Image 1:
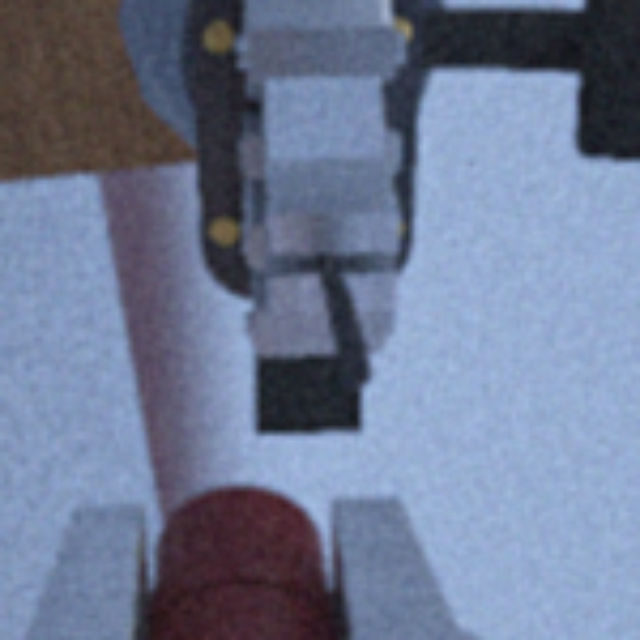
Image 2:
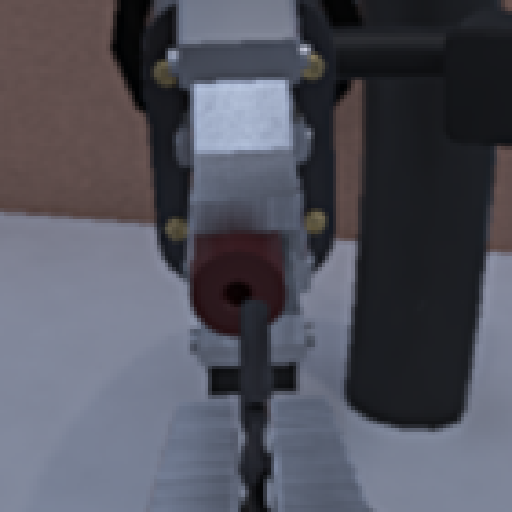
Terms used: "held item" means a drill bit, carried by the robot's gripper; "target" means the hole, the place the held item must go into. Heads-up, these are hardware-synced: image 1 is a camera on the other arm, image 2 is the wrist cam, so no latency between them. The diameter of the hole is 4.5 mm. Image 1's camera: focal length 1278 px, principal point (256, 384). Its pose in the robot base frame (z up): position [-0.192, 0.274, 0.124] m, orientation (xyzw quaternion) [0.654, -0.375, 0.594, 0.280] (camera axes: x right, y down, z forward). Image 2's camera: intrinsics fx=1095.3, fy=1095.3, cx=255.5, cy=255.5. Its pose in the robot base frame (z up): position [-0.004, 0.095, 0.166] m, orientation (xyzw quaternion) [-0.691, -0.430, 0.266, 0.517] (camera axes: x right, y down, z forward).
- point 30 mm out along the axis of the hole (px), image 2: (241, 403)
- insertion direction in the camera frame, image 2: [-0.03, -0.43, 0.90]
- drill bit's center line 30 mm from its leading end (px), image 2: (257, 456)
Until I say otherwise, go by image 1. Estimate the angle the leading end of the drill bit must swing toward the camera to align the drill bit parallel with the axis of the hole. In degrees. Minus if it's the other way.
-1
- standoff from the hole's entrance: 29.7 mm
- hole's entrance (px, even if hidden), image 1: (239, 556)
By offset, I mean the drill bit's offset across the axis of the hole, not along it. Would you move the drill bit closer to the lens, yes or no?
No
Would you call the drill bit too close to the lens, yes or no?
Yes
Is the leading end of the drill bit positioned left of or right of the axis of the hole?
right
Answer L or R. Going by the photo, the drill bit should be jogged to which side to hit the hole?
L
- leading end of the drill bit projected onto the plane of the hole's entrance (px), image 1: (390, 530)
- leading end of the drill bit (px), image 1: (357, 375)
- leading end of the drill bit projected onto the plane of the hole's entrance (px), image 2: (249, 215)
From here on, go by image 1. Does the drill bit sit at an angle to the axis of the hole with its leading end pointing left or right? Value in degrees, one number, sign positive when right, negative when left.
1
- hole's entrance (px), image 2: (238, 295)
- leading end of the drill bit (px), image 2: (254, 310)
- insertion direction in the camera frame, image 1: [0.03, 0.47, -0.88]
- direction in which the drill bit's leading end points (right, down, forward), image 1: [0.04, 0.45, -0.89]
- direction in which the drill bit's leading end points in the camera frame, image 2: [-0.01, -0.44, 0.90]
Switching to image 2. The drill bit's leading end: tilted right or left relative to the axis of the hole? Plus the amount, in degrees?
right, 1 deg
